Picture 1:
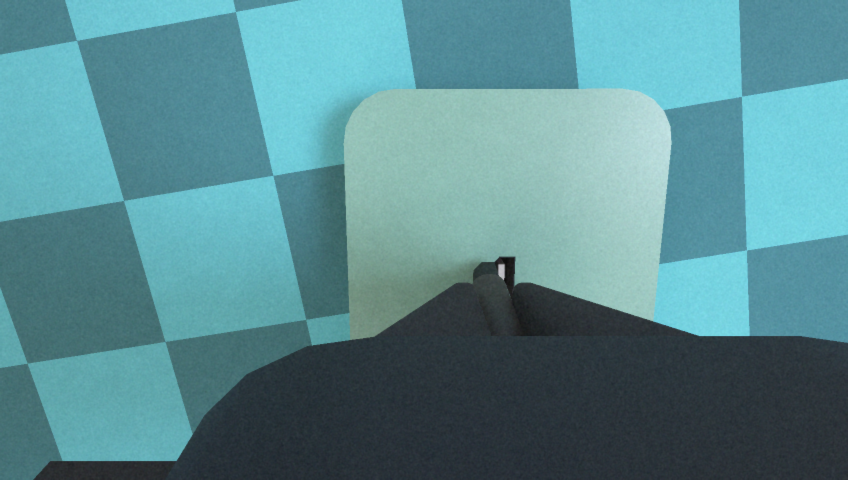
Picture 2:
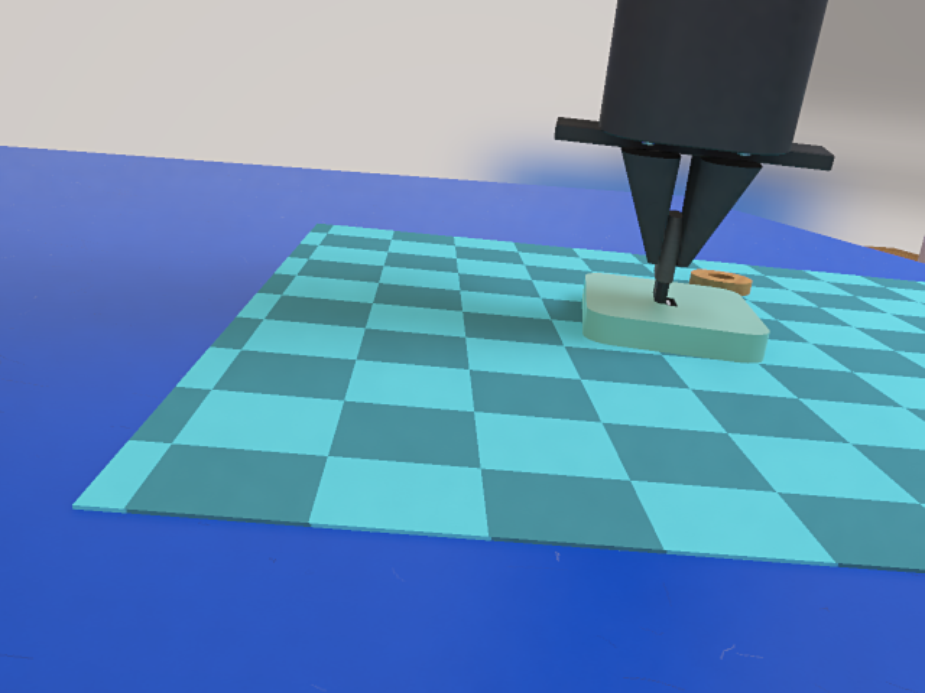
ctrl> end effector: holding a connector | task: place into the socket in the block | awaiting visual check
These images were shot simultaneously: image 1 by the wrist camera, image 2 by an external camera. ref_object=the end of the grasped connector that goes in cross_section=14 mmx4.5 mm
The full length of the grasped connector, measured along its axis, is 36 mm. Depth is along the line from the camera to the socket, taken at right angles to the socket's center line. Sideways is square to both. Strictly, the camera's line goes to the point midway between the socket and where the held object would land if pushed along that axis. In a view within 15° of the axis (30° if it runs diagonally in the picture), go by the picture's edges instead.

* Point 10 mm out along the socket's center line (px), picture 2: (673, 278)
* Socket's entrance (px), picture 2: (669, 301)

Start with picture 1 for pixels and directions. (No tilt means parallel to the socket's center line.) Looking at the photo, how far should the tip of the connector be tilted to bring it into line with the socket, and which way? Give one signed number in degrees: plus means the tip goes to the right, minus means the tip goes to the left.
-3°

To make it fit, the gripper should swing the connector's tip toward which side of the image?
Left
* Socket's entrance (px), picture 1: (501, 289)
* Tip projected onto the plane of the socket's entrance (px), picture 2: (658, 300)

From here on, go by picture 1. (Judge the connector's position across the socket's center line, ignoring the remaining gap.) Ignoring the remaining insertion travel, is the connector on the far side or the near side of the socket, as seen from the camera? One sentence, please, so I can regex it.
It is on the near side.

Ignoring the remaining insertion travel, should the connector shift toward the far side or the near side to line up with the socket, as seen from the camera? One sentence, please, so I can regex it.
It should shift toward the far side.
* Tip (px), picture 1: (482, 290)
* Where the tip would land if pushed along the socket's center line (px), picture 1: (482, 289)
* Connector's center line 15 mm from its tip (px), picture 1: (490, 323)

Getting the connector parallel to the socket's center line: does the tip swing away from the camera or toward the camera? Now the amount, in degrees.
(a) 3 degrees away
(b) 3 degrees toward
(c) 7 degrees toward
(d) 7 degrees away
d

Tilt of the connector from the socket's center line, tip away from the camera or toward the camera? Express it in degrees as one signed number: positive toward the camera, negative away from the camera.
7
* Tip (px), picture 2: (658, 297)
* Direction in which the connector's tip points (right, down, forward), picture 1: [0.00, -0.34, 0.94]
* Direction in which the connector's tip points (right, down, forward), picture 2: [-0.09, 0.90, 0.42]
